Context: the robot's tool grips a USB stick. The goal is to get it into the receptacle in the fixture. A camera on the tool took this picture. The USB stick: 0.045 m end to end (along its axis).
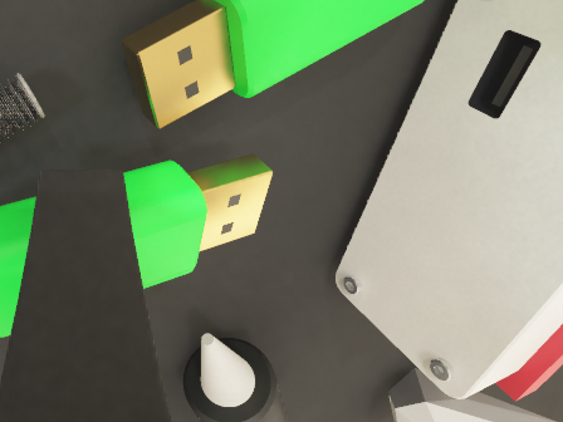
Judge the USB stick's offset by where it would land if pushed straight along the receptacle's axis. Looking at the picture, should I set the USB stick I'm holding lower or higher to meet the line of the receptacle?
higher
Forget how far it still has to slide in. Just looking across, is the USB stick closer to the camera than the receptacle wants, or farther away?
farther away
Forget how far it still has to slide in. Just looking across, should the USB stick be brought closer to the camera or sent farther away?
closer
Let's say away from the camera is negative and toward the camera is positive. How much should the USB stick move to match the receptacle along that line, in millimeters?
+9 mm
